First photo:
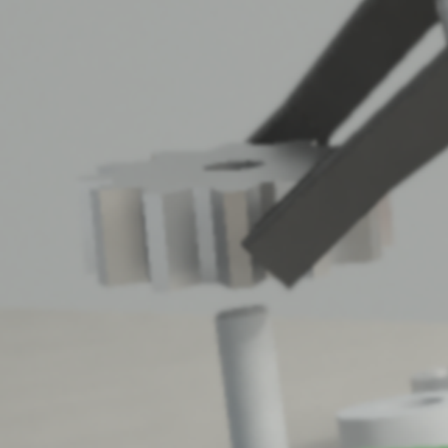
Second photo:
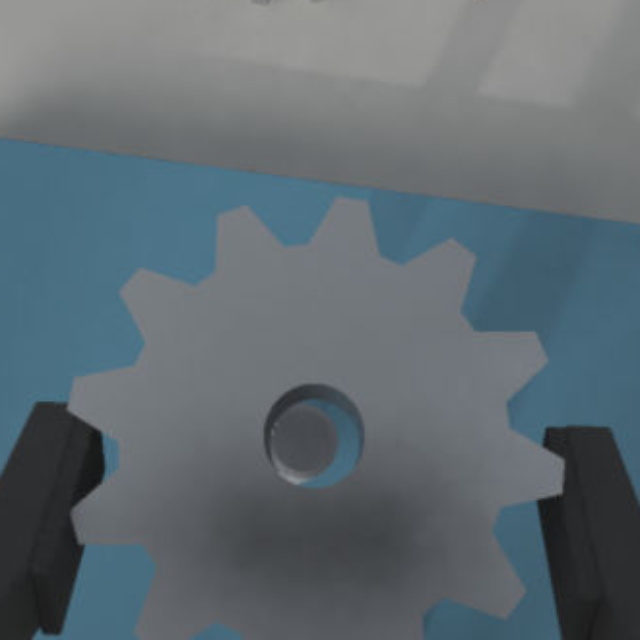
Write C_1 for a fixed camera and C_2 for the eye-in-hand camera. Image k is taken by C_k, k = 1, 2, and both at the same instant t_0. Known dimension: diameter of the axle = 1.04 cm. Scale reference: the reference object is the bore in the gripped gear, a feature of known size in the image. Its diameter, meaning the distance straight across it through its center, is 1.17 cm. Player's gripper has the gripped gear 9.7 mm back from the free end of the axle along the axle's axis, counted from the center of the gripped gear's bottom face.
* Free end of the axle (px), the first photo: (241, 309)
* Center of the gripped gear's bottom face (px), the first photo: (242, 257)
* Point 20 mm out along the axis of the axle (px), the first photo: (227, 205)
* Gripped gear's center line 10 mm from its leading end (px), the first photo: (237, 206)
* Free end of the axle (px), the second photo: (302, 440)
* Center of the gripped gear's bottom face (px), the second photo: (314, 444)
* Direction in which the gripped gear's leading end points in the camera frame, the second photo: [0.00, 0.31, 0.95]
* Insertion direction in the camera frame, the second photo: [-0.13, 0.33, 0.94]
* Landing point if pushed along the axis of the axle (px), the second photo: (305, 451)
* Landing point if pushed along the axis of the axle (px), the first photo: (248, 307)
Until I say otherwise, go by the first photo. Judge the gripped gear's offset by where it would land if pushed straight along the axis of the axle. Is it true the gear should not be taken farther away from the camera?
Yes
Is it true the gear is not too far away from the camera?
No
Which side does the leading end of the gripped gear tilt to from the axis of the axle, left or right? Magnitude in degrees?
2° left
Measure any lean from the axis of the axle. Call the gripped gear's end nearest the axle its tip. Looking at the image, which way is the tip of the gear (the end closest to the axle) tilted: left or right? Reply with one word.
left
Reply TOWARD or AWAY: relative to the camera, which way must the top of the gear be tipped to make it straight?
AWAY
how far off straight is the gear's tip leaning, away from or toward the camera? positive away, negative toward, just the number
+7°
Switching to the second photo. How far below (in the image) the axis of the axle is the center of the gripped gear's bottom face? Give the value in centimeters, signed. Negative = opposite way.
0.14
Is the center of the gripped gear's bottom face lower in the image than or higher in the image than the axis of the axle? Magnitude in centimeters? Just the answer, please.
0.14 cm lower
